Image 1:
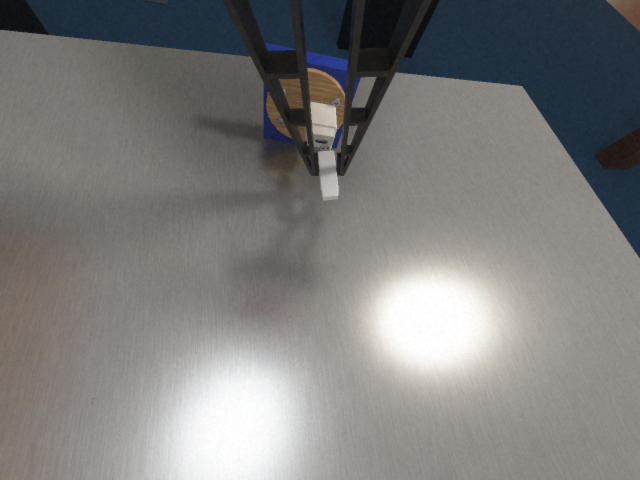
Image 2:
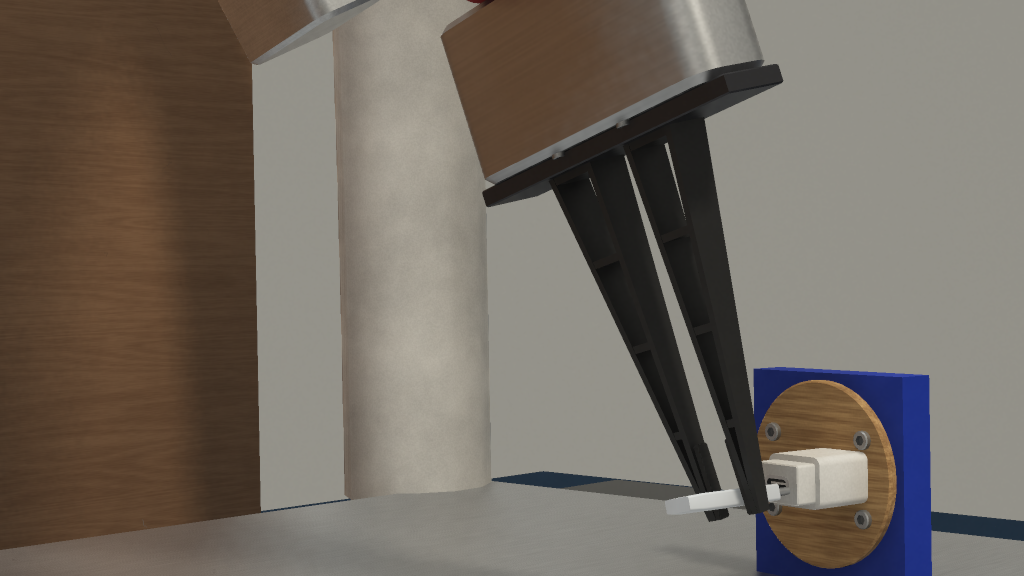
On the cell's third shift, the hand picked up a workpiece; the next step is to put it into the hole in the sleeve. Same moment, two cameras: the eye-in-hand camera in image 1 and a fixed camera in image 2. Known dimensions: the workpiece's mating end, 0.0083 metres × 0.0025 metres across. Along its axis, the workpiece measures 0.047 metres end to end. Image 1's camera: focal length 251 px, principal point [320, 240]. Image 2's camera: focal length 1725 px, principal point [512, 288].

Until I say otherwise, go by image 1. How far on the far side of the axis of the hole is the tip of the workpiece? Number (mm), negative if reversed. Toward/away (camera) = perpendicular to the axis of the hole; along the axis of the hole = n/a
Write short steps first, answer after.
Image 1: tip at [325, 146], hole at [320, 141]
Image 2: tip at [781, 491], hole at [776, 483]
Let g be the gap along the axis, d the offset away from image 1's camera, and s the offset to the right in image 1
s ≈ 3.3 mm
In image 1 it looks 3.4 mm out along the axis: 0.7 g + 0.72 d - 0.01 s = 3.4
In image 2 it looks 2.9 mm across the axis (down is positive): 1.0 d - 0.04 s = 2.9
Solving: g = 1.8 mm, d = 3.0 mm
So: +3.0

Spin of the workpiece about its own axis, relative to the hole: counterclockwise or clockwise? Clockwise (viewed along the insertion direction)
Counterclockwise

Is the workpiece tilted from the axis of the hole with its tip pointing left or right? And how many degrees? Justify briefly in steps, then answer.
Tip at [325, 146]
30 mm back along its center line: [328, 178]
If it were straight, that would be at [326, 178]
The difference has a component of 2.4 px right
At about 1.41 px/mm, that's 2.4 / 1.41 = 1.7 mm
Its rear end leans asin(1.7 / 30) = 3° that way, so its tip points left
So: 3° left

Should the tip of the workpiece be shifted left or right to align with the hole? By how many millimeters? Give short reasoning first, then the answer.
Tip at [325, 146], hole at [320, 141]
Gap along the axis ≈ 1.9 mm
Pushed straight in, it lands at [325, 144]
Its miss has a component of 4.4 px right
Scale that way ≈ 1.32 px/mm
Offset = 4.4 / 1.32 = 3.3 mm
So: 3.3 mm left
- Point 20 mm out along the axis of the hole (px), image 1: [321, 162]
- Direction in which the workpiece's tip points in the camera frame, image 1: [-0.07, -0.91, 0.41]
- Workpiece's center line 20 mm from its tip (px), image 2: [738, 497]
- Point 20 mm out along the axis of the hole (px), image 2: [731, 489]
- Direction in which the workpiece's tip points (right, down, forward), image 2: [0.77, -0.01, 0.64]
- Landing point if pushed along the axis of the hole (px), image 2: [785, 491]

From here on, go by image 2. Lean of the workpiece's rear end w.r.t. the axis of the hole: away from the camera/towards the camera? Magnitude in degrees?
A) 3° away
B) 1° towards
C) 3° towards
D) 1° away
C
